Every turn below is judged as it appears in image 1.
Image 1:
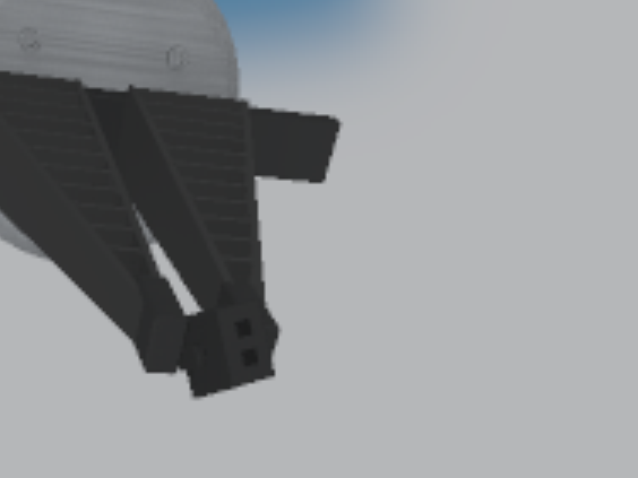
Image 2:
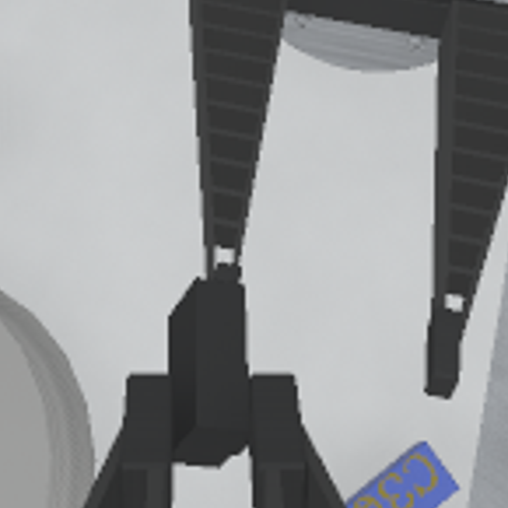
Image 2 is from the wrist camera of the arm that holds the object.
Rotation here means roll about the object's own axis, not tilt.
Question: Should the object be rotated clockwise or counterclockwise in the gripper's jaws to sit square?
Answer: clockwise
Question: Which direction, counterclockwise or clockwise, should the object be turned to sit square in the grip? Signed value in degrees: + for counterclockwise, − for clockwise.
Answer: -18
